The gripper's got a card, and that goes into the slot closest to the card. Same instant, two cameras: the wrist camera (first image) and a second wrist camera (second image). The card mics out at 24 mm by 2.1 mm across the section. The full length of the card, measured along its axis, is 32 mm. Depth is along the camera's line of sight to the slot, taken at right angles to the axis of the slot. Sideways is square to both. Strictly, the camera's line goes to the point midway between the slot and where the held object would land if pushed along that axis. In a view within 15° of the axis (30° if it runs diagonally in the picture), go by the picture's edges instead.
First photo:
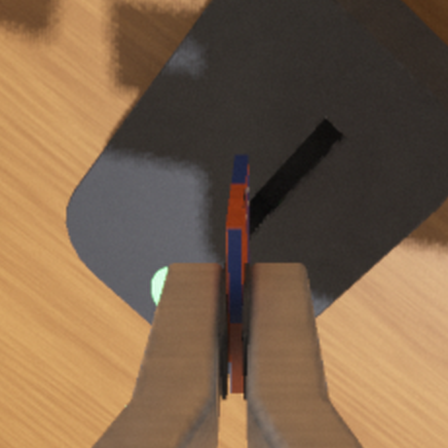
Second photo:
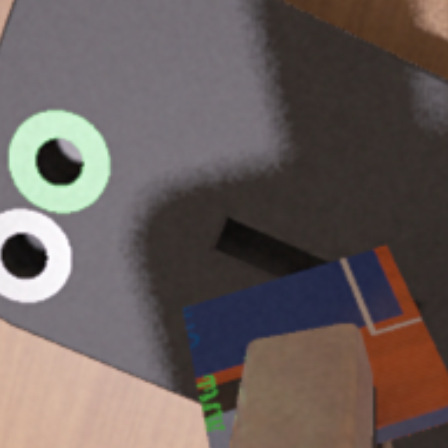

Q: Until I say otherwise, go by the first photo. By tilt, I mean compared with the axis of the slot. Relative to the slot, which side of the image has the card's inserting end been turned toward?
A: Left
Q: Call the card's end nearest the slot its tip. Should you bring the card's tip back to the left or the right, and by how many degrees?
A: The right, 12°
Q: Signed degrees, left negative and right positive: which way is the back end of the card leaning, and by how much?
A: +12°
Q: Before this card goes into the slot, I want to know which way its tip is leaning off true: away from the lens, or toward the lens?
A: Away from the lens
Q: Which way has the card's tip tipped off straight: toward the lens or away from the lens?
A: Away from the lens, by 16°.
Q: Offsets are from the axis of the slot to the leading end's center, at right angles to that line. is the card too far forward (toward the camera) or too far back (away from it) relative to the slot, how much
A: too far back, 4.1 mm
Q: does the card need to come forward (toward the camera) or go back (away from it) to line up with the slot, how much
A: forward, 4.1 mm
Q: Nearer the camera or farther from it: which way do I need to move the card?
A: Nearer the camera.
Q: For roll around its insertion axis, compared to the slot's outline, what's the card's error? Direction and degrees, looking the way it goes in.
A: Counterclockwise 40°
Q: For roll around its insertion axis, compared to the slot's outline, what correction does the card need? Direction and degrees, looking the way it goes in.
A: Clockwise 40°
